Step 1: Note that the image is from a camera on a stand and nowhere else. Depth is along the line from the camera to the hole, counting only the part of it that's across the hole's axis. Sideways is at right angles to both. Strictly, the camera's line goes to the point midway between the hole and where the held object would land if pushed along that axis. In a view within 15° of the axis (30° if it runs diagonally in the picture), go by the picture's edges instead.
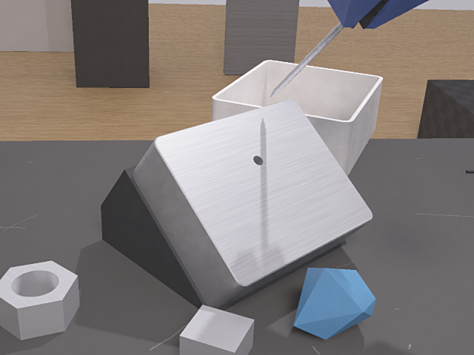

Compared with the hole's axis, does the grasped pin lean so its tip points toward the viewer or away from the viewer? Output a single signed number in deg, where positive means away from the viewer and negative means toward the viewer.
-6

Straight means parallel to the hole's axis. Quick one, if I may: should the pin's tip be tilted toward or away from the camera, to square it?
Away

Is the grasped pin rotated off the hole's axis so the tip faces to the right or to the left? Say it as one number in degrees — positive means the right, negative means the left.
-4

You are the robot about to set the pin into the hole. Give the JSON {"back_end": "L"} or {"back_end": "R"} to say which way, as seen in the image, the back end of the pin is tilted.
{"back_end": "R"}

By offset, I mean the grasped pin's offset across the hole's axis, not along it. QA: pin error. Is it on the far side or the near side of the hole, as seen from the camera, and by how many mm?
Far side, 35 mm

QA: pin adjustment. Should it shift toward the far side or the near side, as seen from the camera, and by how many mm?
Near side, 35 mm

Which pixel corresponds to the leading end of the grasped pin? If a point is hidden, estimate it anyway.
x=270, y=96

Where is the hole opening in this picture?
x=258, y=160

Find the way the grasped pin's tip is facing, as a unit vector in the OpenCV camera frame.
[-0.55, 0.51, 0.66]

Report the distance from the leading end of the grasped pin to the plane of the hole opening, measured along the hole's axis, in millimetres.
7 mm

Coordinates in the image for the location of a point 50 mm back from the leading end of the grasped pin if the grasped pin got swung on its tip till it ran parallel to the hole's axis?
x=324, y=32

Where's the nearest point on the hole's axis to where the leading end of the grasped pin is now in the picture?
x=265, y=152

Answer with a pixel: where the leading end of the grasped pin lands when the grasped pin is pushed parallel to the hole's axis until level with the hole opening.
x=263, y=104
